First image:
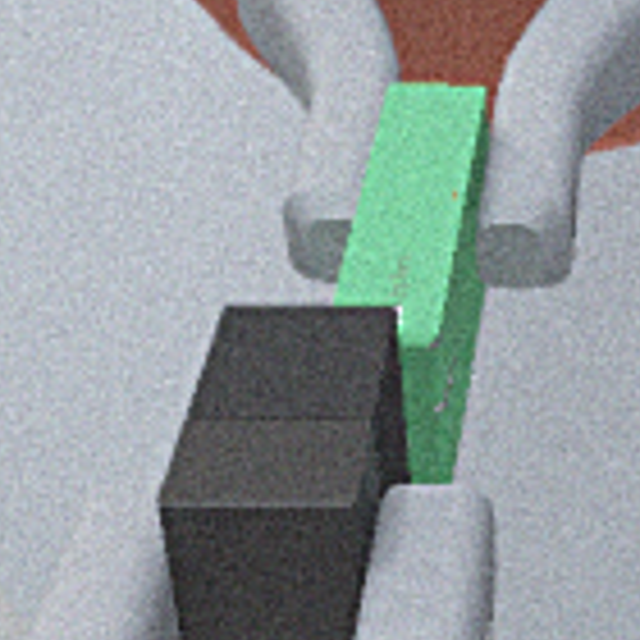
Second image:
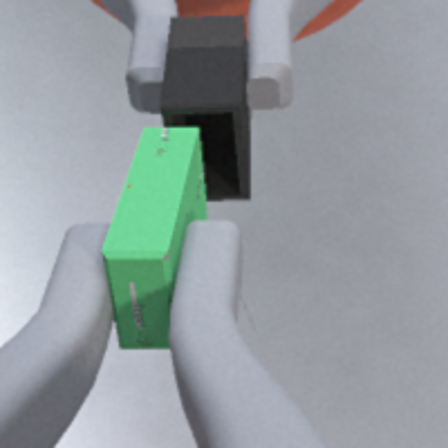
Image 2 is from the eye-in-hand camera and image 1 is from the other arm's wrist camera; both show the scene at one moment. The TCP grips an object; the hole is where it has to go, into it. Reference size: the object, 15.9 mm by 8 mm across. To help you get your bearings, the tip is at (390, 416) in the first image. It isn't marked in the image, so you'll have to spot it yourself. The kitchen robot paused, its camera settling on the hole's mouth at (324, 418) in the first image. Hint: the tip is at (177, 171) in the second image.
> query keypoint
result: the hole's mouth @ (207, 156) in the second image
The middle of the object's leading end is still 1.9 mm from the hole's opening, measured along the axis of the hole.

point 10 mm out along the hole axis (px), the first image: (341, 346)
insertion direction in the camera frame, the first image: [0.00, 0.57, -0.82]
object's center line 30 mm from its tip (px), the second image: (144, 295)
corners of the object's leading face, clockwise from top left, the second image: (150, 129), (194, 129), (203, 210), (161, 210)
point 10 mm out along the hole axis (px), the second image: (204, 201)
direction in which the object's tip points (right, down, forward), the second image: [0.00, -0.55, 0.83]
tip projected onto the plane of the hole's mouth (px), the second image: (178, 163)
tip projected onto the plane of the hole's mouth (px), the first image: (387, 431)
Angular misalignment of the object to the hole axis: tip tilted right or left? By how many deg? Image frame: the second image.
right, 5°
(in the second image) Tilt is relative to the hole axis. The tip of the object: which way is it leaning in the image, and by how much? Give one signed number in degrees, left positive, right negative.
-5°
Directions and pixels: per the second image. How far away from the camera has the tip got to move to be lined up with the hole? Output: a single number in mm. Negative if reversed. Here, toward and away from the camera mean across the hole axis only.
-2
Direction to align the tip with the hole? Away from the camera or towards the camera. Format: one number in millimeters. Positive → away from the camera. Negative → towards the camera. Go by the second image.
-2
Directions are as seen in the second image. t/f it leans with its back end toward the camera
true
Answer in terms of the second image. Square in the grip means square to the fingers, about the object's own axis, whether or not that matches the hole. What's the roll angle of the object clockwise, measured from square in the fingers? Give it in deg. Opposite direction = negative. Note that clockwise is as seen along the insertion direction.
0
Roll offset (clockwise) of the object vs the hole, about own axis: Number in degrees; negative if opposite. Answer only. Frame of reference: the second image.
0
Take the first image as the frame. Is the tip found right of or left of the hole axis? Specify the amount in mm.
right, 5 mm
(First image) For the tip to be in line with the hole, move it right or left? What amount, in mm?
left, 5 mm
